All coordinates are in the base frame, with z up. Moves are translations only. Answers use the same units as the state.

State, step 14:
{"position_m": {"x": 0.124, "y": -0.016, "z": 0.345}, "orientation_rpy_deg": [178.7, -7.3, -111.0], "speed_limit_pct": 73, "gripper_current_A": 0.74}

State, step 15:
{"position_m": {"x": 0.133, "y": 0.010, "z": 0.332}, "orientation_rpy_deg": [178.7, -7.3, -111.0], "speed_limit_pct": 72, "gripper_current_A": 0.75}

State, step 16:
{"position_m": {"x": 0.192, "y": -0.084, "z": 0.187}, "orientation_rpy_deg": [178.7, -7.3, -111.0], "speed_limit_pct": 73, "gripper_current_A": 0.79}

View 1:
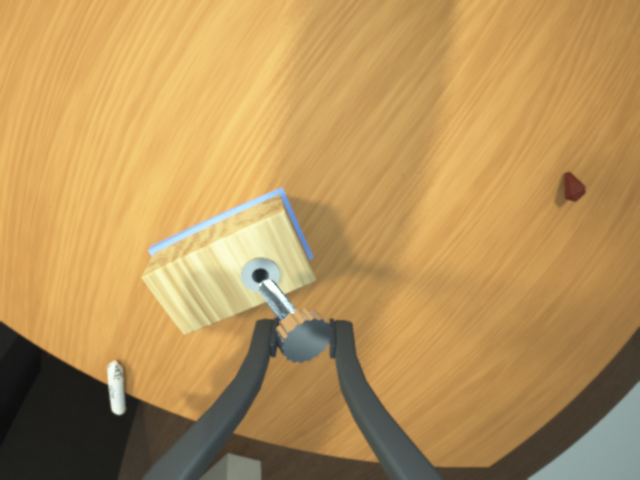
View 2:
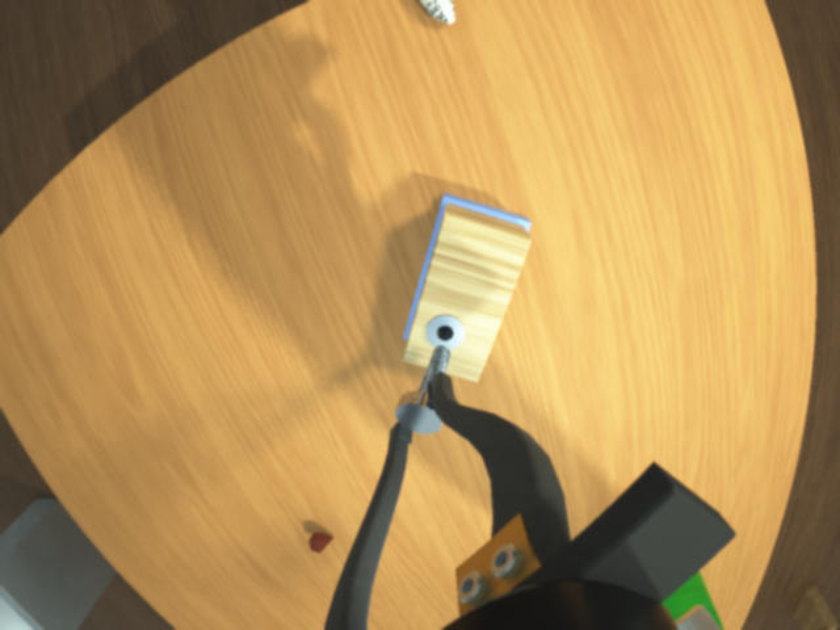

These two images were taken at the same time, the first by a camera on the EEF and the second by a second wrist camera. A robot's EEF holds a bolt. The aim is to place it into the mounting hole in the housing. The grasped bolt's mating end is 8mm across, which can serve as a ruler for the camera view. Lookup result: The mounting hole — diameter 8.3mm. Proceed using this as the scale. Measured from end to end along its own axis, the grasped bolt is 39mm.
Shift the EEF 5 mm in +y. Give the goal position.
{"x": 0.192, "y": -0.079, "z": 0.187}

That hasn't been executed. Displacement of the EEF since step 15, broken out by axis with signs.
{"x": 0.059, "y": -0.094, "z": -0.145}
